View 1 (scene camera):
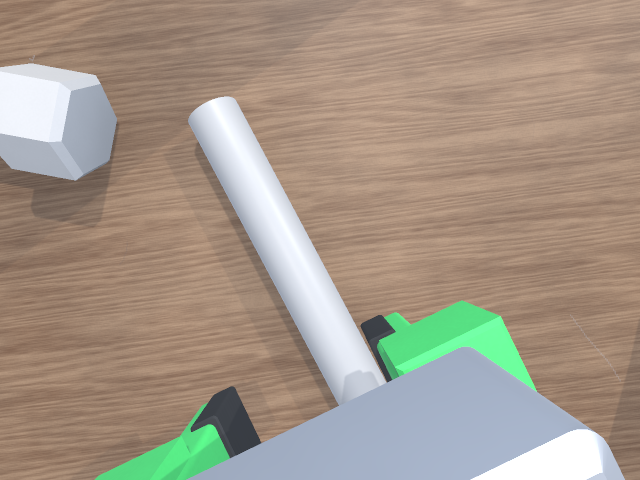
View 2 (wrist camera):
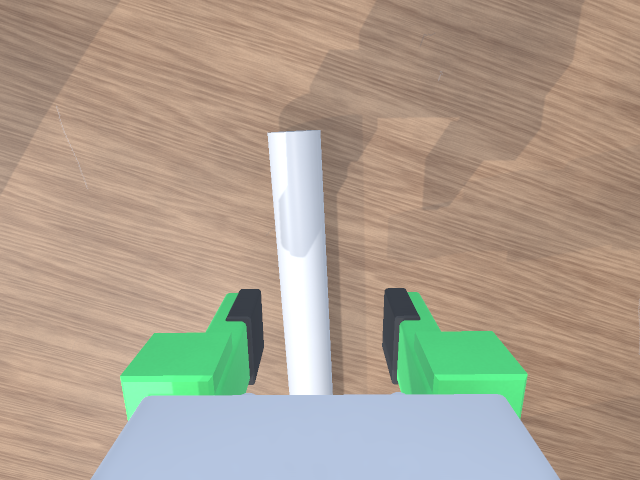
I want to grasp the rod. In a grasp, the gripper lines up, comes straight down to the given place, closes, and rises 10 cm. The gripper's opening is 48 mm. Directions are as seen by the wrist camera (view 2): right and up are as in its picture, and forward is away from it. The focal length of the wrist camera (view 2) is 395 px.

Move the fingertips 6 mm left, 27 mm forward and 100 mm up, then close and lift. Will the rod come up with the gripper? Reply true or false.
false

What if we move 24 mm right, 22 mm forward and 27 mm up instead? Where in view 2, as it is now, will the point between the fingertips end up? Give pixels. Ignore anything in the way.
[375, 249]

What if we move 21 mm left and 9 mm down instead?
[269, 340]

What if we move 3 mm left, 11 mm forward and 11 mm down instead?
[316, 340]

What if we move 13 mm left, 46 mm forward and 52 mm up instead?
[297, 200]
